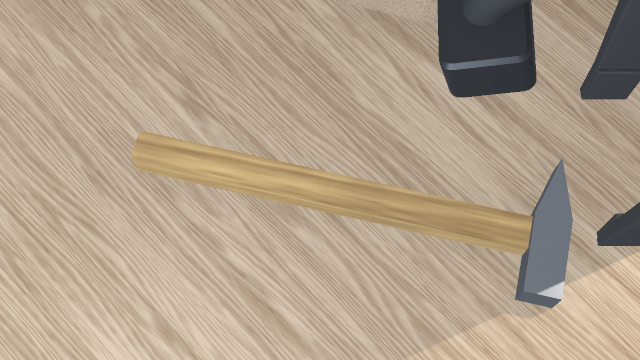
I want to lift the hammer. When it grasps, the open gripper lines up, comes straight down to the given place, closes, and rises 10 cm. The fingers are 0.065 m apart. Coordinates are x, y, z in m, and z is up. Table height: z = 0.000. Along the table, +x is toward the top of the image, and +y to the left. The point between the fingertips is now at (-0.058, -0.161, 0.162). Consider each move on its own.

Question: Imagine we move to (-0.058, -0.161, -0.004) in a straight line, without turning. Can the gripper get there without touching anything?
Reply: No.

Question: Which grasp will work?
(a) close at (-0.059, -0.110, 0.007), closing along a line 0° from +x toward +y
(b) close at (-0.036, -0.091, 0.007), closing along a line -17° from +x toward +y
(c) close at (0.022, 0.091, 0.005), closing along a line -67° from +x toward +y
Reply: (b)

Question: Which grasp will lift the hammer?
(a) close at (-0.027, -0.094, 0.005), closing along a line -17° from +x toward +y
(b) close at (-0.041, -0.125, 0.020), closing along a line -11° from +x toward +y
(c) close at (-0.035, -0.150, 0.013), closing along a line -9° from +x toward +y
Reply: (a)

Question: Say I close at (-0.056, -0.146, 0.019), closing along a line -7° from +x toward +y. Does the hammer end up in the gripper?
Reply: No

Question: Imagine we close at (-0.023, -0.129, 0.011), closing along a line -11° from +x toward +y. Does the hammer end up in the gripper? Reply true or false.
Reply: true

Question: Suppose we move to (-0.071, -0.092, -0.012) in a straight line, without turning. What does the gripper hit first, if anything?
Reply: The hammer

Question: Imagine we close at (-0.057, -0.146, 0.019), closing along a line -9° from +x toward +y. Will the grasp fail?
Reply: Yes.

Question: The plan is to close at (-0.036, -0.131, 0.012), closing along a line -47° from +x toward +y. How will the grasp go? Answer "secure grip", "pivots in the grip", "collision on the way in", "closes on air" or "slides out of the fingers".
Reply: secure grip

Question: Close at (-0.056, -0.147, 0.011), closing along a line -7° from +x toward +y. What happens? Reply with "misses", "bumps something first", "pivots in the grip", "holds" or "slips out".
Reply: holds

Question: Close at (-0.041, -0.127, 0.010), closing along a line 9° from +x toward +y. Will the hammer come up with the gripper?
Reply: Yes.
